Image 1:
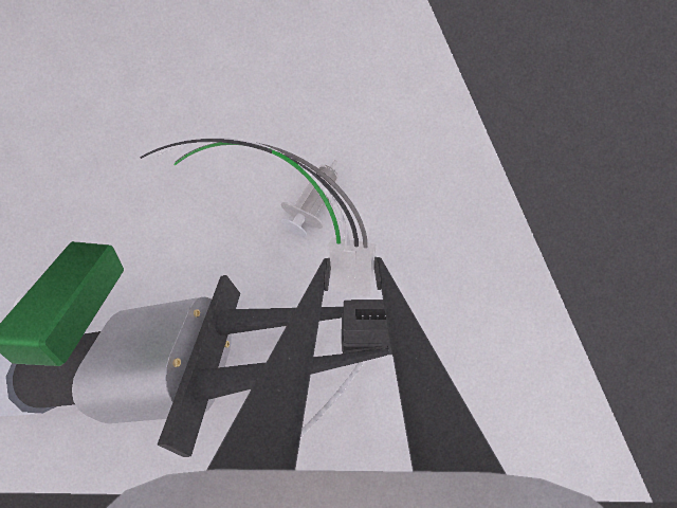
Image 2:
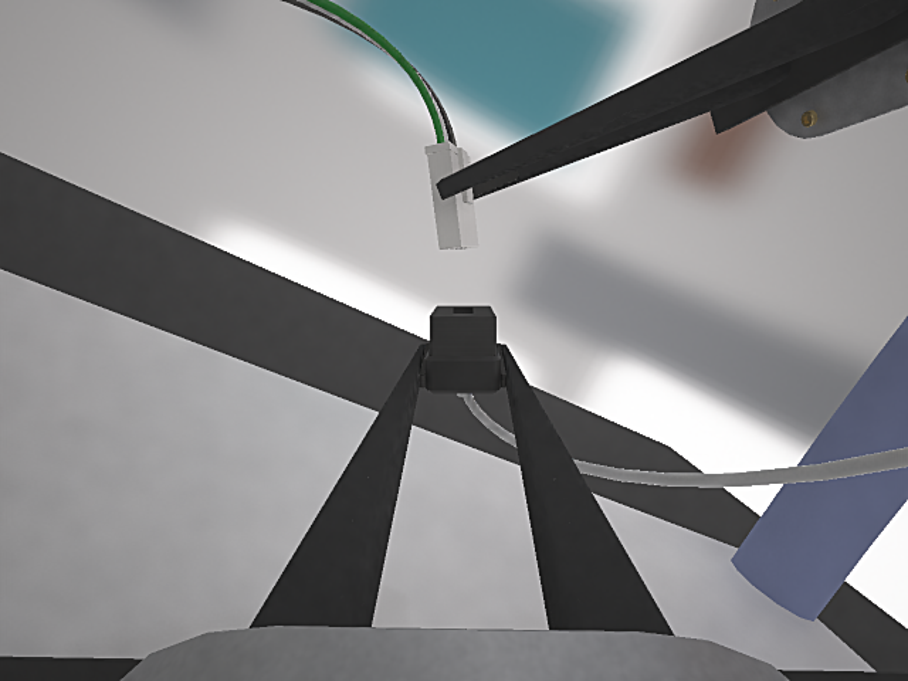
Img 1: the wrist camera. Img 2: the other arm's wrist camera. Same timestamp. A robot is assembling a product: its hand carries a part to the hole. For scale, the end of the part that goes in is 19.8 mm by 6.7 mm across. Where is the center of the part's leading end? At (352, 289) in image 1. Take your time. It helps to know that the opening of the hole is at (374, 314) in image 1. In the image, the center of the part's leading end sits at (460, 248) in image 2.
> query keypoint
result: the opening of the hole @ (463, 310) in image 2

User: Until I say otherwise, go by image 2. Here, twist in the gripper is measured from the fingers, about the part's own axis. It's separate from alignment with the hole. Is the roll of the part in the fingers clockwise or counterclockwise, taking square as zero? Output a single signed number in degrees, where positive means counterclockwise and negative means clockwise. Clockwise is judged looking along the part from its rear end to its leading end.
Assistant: -16
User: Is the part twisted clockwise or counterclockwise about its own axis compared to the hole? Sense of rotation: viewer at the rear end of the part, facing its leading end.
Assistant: Clockwise
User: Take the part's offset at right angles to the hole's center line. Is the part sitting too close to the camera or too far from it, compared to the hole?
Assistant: Too close
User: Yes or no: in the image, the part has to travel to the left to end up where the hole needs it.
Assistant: No
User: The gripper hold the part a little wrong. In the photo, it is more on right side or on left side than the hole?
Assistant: Left side
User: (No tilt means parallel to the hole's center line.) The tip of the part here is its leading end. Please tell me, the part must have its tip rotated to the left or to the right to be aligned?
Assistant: To the left.
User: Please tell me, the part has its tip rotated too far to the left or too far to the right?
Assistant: Too far to the right.
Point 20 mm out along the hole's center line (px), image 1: (375, 290)
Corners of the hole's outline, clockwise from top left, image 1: (355, 309), (392, 308), (393, 319), (355, 319)
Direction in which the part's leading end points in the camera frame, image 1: [0.03, 0.79, 0.61]
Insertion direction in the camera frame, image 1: [0.04, 0.71, 0.70]
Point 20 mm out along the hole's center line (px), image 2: (462, 250)
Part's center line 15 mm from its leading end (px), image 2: (454, 197)
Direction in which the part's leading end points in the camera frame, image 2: [0.12, 0.98, 0.17]
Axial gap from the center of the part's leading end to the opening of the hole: 20.2 mm
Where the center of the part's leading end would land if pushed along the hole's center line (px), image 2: (460, 314)
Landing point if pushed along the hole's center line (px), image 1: (353, 313)
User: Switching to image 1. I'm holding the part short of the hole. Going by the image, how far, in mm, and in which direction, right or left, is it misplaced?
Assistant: 11.5 mm, left
